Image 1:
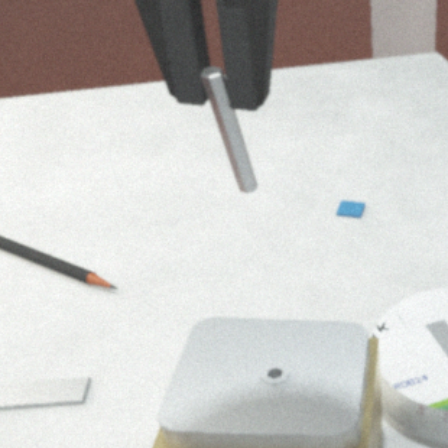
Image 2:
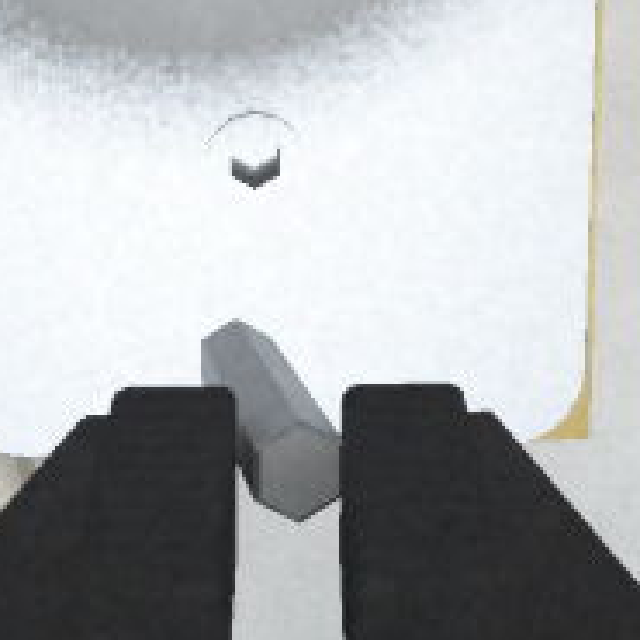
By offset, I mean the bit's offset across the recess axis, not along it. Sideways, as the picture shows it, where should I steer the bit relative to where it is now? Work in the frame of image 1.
Further left

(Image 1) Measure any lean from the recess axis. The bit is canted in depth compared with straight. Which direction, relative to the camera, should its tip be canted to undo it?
Toward the camera

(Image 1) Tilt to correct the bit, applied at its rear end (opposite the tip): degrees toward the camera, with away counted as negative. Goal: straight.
-4°

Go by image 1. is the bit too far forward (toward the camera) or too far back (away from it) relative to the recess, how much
too far forward, 1.6 mm

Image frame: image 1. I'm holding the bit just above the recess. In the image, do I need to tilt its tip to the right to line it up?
No

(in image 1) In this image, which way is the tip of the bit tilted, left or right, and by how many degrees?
Right, 6 degrees

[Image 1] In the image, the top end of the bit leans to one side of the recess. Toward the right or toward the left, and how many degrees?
Toward the left, 6°
